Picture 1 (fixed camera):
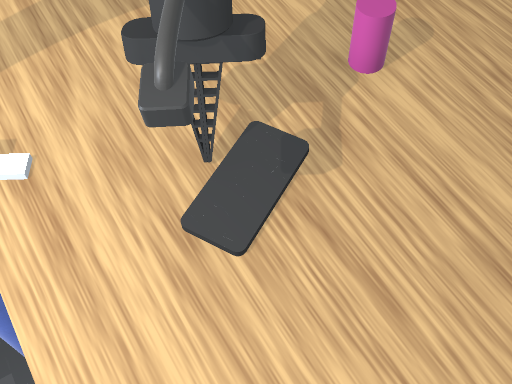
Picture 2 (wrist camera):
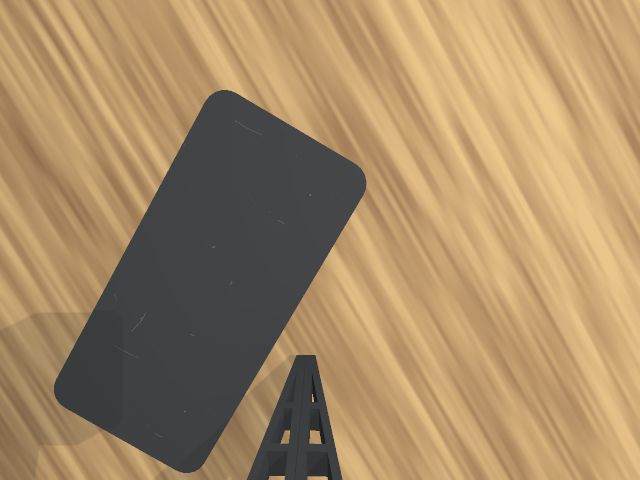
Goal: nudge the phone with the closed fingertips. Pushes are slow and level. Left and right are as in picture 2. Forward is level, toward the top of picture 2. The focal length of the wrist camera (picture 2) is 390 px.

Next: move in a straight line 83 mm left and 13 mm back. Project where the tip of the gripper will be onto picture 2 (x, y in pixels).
(111, 392)

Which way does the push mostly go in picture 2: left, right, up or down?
left

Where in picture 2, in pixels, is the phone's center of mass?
(207, 288)

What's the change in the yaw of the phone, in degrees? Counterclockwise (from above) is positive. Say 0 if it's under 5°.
-31
